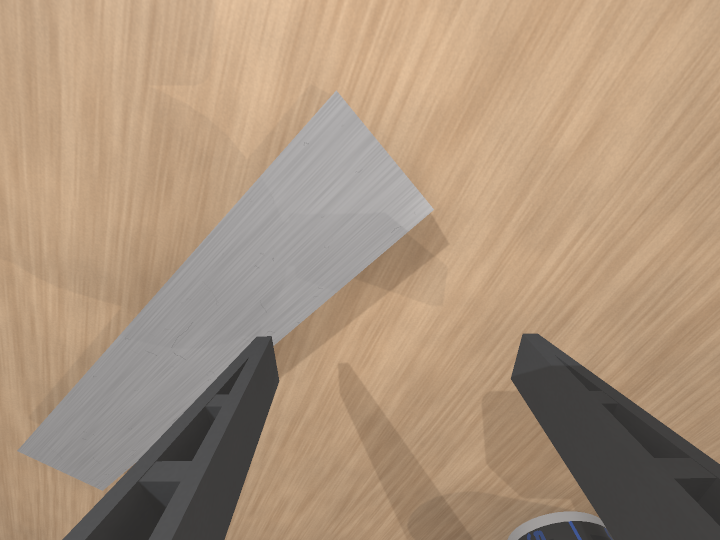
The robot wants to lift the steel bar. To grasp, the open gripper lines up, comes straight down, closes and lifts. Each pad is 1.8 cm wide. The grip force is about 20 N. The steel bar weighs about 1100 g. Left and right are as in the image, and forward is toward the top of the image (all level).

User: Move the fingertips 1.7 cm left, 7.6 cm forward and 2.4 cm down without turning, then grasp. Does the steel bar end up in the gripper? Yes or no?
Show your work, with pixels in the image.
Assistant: Open fingertips: [205, 87] and [472, 82]
Their height above the table: 0.9 cm
Way in: clear.
The fingers overlap it by 0.6 cm from their tips.
They meet a corner or a slope.
That's too steep for friction to hold.
Answer: No

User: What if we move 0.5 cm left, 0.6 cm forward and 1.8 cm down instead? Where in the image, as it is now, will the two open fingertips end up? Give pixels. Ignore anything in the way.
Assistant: [272, 313] and [479, 311]
